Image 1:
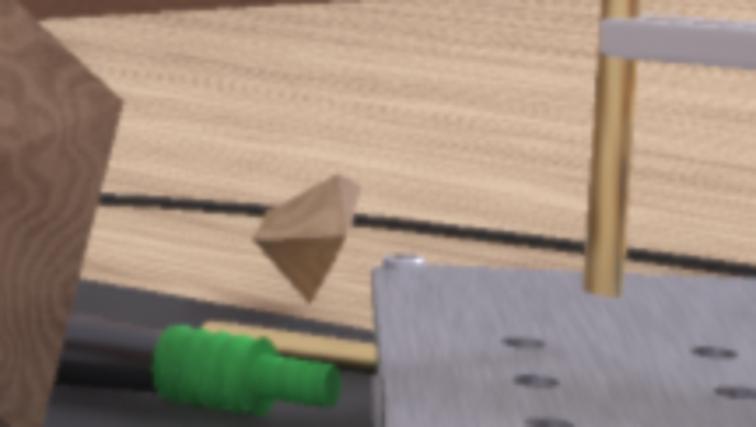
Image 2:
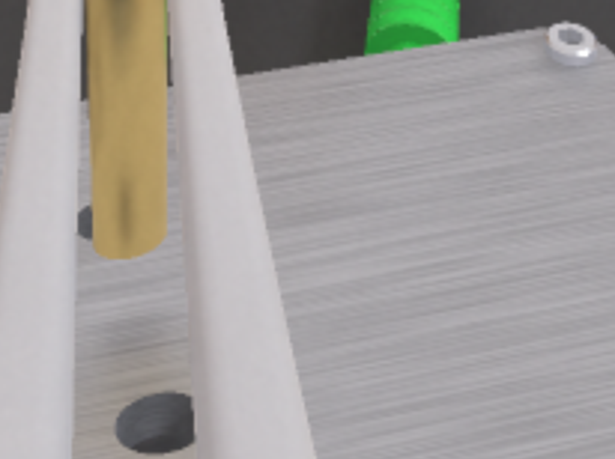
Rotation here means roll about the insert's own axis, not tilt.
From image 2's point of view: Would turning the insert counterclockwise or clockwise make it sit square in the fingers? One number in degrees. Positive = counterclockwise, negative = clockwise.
-22

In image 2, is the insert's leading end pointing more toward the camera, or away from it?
Away
